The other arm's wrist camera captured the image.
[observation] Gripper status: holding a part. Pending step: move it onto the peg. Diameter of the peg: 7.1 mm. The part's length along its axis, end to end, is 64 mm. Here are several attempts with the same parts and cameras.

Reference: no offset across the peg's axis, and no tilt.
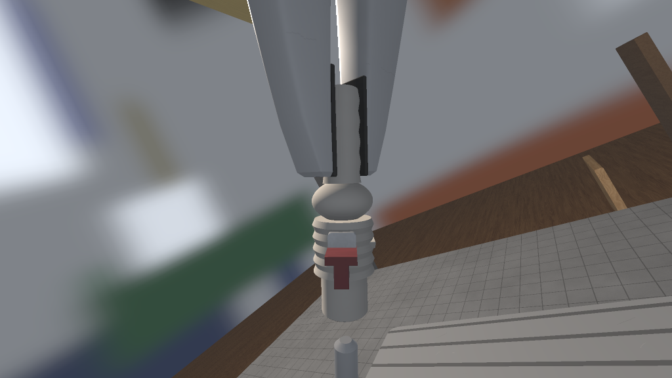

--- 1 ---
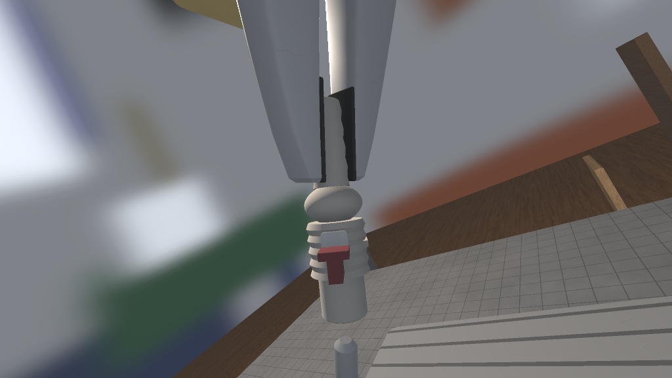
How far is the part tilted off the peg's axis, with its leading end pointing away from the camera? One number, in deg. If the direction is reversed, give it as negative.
-5.9
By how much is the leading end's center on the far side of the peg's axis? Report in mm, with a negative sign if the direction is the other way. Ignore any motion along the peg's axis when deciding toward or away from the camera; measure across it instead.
0.0
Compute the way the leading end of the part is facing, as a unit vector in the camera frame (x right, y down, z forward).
[0.11, 0.99, -0.05]

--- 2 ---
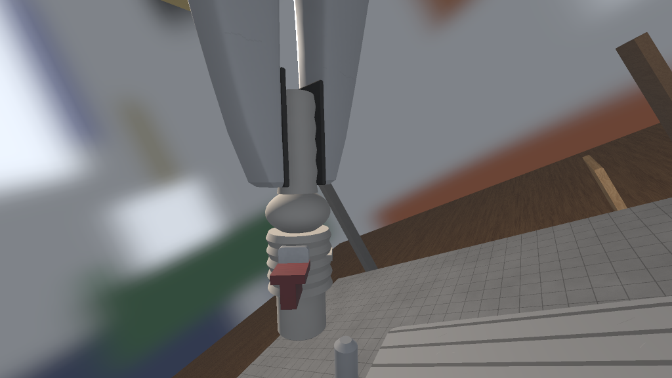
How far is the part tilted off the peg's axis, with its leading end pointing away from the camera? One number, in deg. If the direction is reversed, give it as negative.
0.0
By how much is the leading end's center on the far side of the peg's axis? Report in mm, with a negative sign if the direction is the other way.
-3.2
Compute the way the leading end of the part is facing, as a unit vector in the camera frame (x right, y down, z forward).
[0.03, 1.00, 0.06]

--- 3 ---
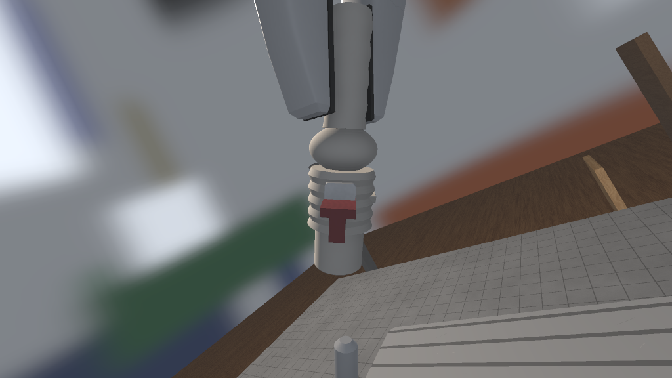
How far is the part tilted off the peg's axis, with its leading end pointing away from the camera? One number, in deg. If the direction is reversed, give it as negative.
9.5
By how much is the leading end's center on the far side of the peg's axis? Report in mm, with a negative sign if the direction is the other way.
-1.6
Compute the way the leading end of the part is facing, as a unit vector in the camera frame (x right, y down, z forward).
[-0.04, 0.97, 0.22]

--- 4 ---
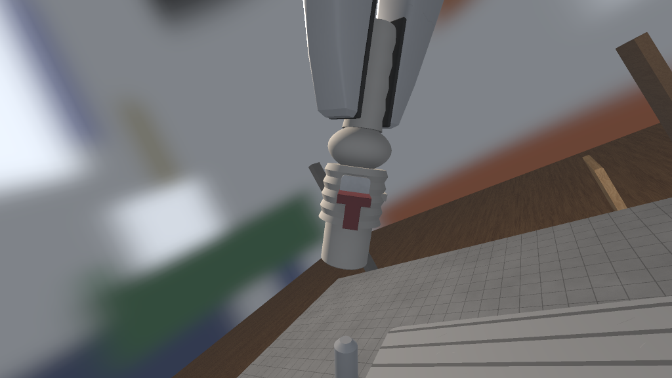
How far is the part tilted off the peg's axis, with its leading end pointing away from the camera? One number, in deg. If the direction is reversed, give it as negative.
3.8
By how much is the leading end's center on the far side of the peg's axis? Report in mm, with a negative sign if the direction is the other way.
0.0
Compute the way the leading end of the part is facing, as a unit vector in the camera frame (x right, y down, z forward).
[-0.13, 0.98, 0.12]

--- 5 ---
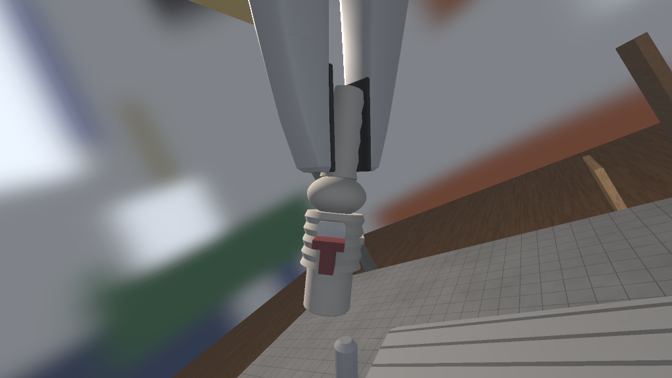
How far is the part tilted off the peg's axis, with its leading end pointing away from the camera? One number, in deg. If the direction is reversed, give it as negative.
-5.4
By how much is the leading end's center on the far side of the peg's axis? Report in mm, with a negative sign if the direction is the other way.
-1.0
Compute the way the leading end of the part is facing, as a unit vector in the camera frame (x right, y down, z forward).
[-0.09, 0.99, -0.04]

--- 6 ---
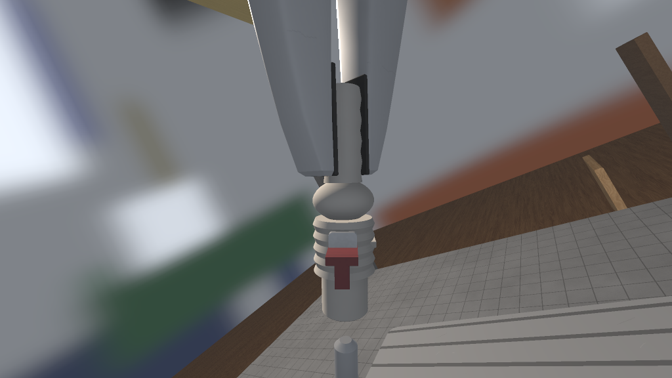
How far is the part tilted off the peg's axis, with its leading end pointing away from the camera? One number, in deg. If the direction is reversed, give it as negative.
0.5
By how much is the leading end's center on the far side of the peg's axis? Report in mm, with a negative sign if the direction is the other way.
0.0
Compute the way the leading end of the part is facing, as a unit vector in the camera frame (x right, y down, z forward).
[0.02, 1.00, 0.07]
